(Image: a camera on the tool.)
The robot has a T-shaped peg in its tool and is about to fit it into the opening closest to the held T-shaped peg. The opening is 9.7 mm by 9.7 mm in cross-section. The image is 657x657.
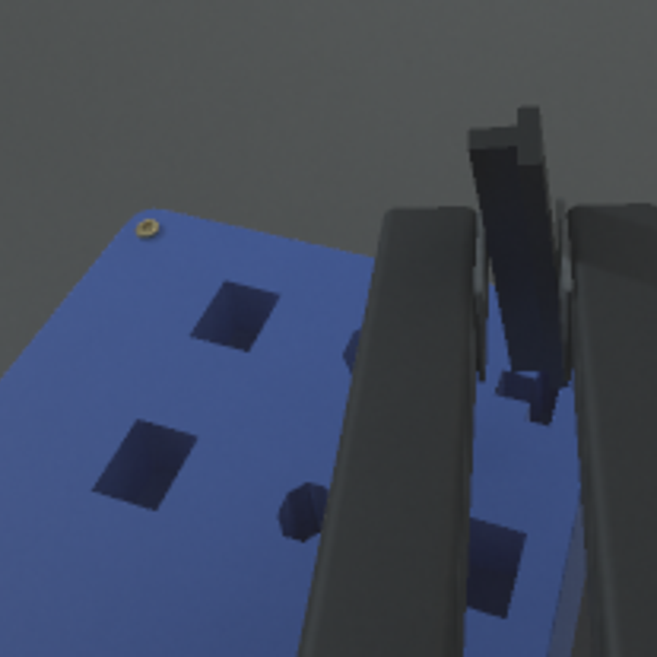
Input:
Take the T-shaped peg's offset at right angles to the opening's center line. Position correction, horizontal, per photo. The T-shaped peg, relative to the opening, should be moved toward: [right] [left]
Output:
Left
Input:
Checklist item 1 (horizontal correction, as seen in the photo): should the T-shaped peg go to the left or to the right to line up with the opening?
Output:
Left
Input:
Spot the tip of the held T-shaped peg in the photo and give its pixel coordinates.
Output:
(539, 360)
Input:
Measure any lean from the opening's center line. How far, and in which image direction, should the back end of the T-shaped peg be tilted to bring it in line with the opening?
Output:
5° to the right
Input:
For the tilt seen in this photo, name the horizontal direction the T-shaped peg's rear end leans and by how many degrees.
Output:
Left, 5°
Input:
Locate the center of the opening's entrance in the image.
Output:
(527, 389)
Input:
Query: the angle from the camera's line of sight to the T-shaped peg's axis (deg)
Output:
27
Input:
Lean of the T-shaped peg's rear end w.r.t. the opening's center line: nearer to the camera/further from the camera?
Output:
nearer
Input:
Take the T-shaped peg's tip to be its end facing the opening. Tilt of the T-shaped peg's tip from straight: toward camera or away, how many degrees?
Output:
Away, 7°
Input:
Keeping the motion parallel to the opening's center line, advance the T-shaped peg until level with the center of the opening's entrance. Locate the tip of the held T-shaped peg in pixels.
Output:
(539, 402)
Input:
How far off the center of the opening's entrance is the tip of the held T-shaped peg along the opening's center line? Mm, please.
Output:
10.6 mm
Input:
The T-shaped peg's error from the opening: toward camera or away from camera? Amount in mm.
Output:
Toward camera, 2.1 mm.
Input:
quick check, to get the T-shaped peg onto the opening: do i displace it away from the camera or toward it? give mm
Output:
away from the camera, 2.1 mm
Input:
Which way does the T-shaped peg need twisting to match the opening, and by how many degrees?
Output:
Clockwise, 16°
